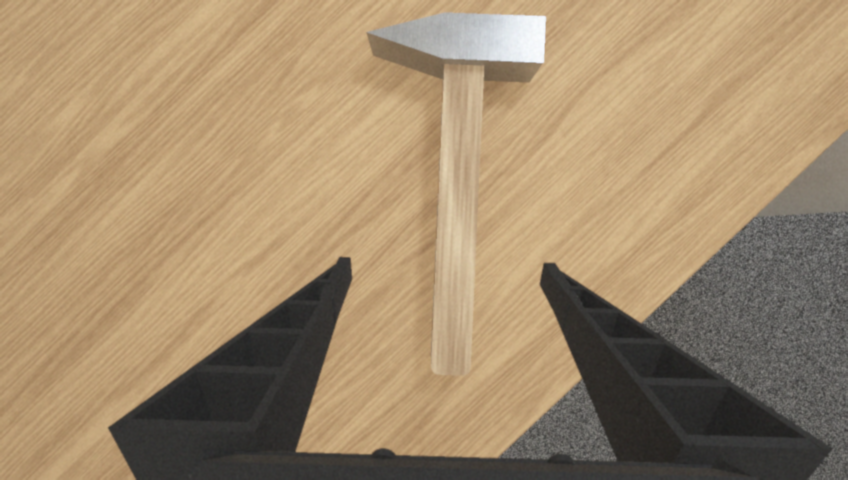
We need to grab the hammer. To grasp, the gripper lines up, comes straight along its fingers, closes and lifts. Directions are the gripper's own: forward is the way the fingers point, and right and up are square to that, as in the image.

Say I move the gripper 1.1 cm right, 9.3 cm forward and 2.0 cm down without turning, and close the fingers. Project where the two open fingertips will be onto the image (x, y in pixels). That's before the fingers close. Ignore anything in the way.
(394, 228) and (514, 231)

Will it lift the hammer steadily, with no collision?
No.
